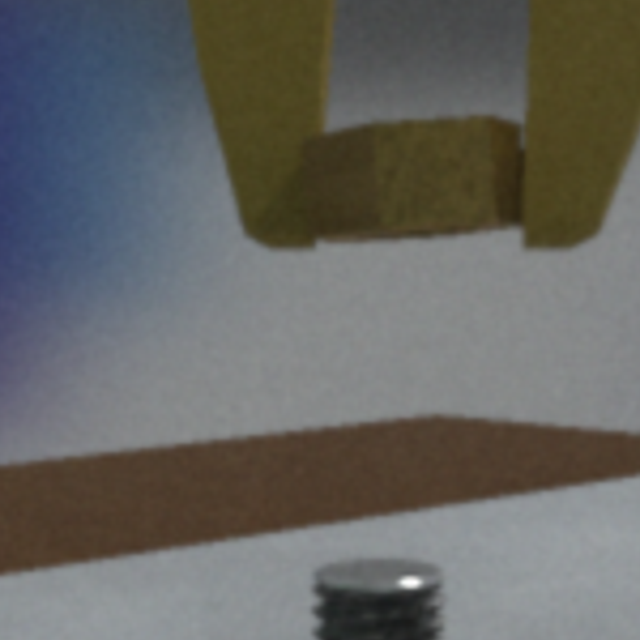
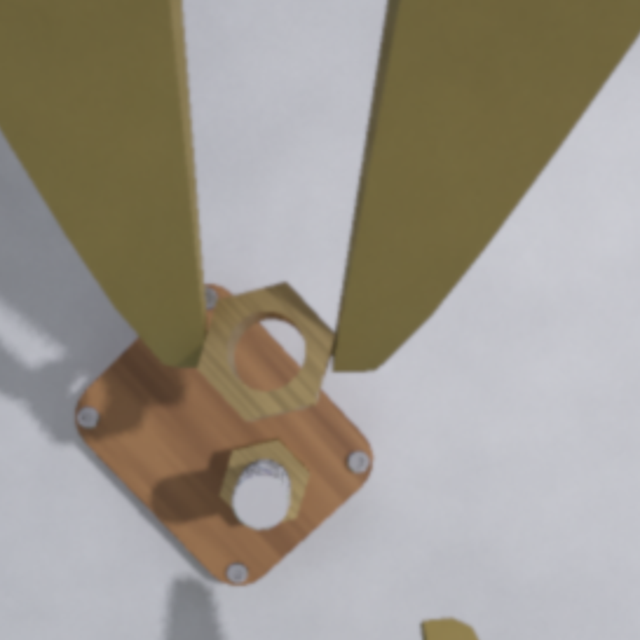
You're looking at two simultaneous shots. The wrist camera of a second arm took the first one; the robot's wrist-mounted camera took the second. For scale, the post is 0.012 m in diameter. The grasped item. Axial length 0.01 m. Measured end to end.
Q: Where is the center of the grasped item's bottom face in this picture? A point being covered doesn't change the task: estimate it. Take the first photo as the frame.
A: (418, 234)

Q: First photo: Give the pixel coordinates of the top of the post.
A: (378, 570)

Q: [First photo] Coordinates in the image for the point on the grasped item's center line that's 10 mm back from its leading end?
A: (411, 132)

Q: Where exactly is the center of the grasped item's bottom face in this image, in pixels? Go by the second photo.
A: (270, 357)

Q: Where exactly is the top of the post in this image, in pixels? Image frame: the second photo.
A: (260, 501)

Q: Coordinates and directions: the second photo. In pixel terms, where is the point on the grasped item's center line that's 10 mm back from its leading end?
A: (265, 351)

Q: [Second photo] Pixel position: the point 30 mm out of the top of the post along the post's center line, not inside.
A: (254, 525)

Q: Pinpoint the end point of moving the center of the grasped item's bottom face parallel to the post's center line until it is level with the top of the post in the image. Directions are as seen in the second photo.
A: (273, 361)

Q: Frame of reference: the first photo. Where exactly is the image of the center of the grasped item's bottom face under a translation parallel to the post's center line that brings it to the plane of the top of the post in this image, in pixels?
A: (421, 519)

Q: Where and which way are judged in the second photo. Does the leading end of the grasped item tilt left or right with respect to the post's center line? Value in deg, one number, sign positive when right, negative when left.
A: 3

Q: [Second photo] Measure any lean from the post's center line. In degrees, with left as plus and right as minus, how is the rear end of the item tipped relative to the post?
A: +3°

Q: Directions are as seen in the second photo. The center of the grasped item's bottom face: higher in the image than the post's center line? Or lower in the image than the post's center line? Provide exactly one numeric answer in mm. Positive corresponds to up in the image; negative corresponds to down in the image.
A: 28.2

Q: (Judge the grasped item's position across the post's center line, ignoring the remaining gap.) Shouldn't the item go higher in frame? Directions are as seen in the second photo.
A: No

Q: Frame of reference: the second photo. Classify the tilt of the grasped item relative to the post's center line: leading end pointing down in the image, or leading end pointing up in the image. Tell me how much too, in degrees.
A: 4 degrees down

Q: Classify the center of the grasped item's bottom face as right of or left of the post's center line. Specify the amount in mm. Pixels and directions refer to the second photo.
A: 2.4 mm right

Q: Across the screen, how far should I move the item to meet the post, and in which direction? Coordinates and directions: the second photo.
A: 2.4 mm to the left
